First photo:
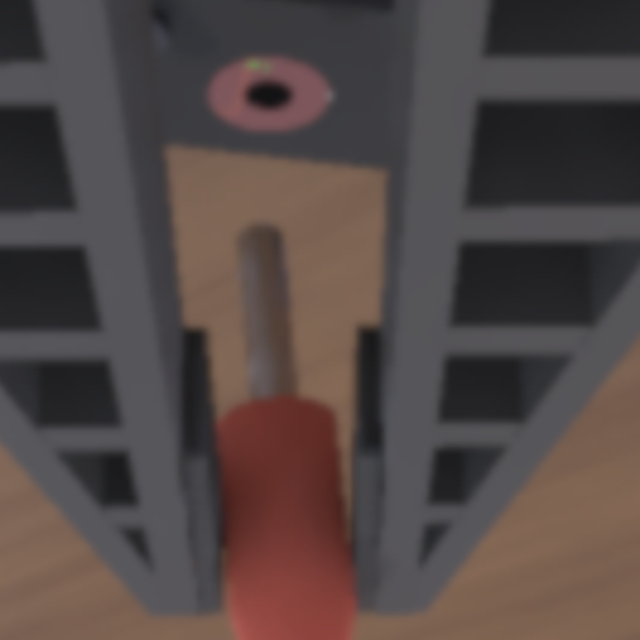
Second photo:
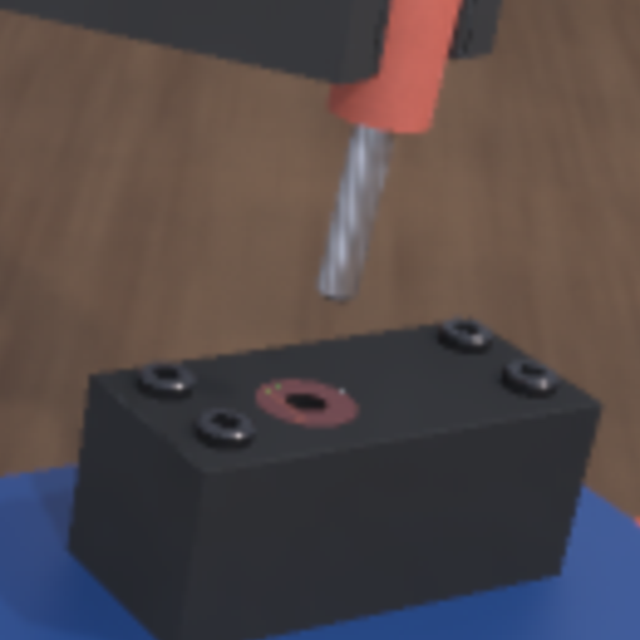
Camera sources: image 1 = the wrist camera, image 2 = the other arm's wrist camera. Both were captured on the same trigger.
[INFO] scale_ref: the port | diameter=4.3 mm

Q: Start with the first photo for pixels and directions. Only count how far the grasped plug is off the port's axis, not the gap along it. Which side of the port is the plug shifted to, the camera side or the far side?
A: The far side, 2 mm.

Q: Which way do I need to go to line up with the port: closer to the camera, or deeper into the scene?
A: Closer to the camera.

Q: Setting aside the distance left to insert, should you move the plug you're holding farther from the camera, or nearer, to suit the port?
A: Nearer

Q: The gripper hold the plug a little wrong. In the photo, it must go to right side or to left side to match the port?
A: Right side

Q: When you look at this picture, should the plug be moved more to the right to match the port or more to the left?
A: right

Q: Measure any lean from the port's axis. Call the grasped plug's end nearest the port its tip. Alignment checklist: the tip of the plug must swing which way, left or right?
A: right

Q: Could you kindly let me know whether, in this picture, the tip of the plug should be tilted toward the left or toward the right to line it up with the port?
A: The tip should be tilted toward the right.

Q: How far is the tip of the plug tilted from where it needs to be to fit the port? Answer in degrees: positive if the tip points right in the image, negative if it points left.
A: -4°
